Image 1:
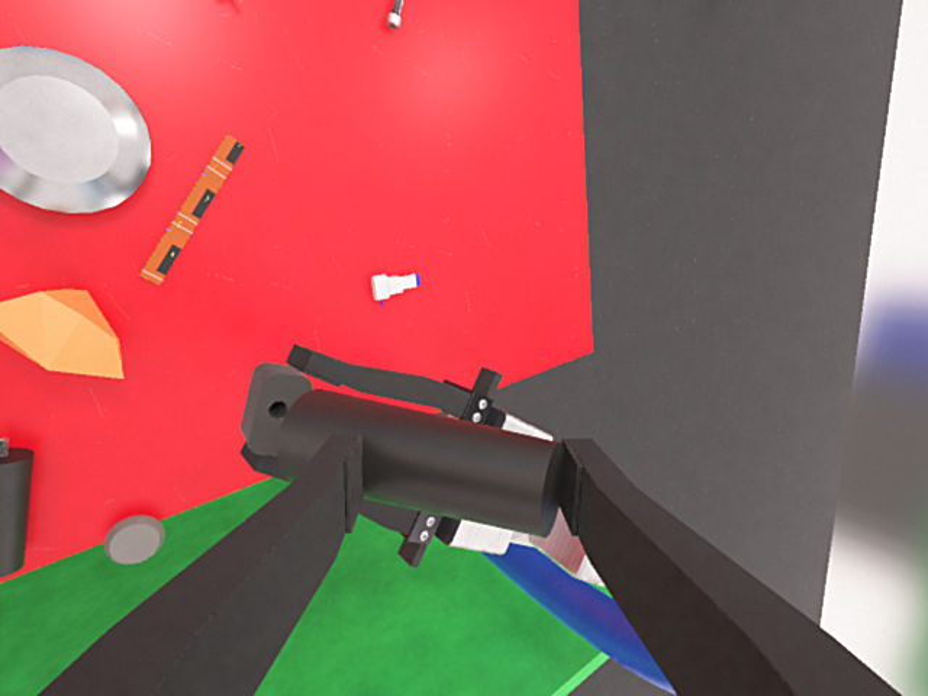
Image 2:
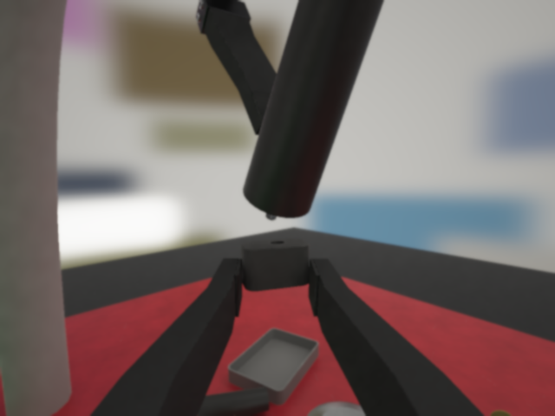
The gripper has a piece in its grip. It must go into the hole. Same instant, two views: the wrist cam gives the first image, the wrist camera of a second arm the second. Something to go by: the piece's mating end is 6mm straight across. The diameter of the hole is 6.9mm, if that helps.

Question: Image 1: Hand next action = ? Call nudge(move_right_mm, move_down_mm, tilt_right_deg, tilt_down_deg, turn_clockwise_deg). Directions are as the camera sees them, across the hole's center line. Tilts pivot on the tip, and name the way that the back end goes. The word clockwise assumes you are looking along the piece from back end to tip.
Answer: nudge(0.0, -3.7, -32, 0, 0)
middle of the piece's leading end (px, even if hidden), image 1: (287, 430)
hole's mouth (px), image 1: (278, 410)
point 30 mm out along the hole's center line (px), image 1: (298, 435)
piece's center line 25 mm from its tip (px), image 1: (341, 442)
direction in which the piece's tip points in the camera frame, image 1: [-0.90, -0.10, 0.42]
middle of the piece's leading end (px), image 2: (270, 217)
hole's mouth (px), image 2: (277, 242)
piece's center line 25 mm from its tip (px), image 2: (284, 174)
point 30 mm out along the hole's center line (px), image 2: (276, 183)
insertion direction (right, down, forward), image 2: [0.02, 0.99, 0.10]
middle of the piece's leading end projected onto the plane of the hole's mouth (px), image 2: (271, 243)
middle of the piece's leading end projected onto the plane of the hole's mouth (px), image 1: (279, 419)
